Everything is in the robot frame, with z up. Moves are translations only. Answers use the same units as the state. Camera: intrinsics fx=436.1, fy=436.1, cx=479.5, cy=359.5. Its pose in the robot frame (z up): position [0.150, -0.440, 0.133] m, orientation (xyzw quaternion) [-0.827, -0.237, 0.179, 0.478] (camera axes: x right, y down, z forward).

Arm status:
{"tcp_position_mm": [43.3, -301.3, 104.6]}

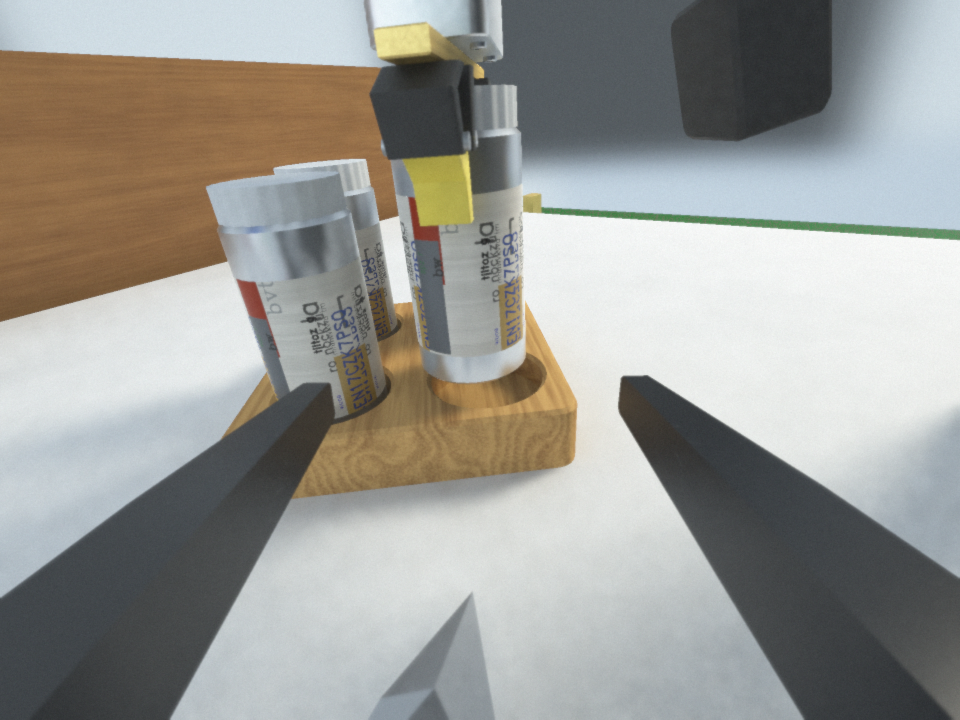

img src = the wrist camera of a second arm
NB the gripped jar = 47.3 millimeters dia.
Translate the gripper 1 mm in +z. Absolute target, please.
[43.3, -301.3, 105.6]
